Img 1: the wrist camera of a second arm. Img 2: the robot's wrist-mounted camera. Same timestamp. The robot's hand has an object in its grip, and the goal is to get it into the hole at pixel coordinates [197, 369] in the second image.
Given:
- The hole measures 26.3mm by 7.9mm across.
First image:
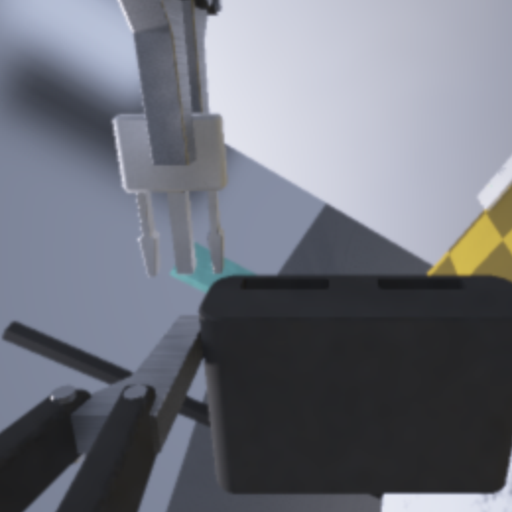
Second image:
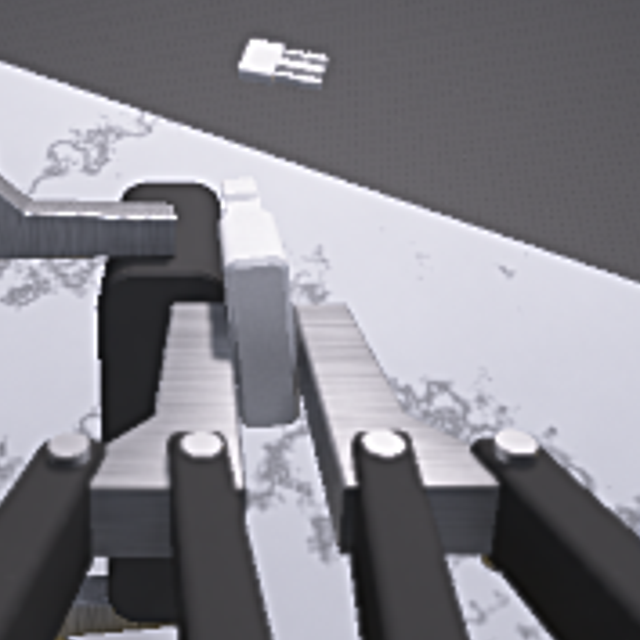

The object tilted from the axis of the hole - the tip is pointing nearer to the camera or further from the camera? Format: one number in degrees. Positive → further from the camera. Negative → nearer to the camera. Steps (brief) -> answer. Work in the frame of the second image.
Tip at (242, 231)
30 mm back along its center line: (254, 296)
If it were straight, that would be at (254, 295)
The difference has a component of 0.5 px further from the camera
At about 5.35 px/mm, that's 0.5 / 5.35 = 0.1 mm
Its rear end leans asin(0.1 / 30) = 0° that way
=> 0

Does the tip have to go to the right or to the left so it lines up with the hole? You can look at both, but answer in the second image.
left

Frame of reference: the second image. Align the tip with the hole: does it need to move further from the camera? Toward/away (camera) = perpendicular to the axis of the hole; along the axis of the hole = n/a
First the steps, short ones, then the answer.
The second image: tip at (242, 231), hole at (197, 369)
The first image: tip at (186, 270), hole at (284, 283)
Let g be the gap along the axis, d the offset away from the second image's camera, and s the offset to the right in the second image
s ≈ 11.9 mm
In the second image it looks -27.1 mm out along the axis: 0.51 g + 0.86 d - 0.05 s = -27.1
In the first image it looks 5.3 mm out along the axis: 0.9 g + 0.43 s = 5.3
Solving: g = 0.2 mm, d = -30.9 mm
=> yes

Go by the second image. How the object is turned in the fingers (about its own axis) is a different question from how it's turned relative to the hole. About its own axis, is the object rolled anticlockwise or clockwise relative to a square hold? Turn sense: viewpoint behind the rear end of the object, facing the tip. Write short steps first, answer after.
Across its tip, its midline runs from (226, 232) to (258, 229)
Square in the fingers, that would run from (226, 231) to (259, 231)
So it's rolled about 6° anticlockwise
=> anticlockwise

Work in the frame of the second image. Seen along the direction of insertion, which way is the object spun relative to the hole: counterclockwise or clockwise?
It's spun counterclockwise.

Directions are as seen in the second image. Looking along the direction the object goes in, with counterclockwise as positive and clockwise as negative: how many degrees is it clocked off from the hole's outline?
6°
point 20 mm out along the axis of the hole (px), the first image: (282, 219)
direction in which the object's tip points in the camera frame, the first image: [0.00, 0.93, 0.36]
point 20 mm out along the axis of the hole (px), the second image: (198, 423)
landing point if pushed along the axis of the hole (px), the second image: (242, 230)
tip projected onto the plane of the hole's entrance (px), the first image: (186, 271)

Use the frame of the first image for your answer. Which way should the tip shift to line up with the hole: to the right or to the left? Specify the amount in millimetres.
right, 29.3 mm
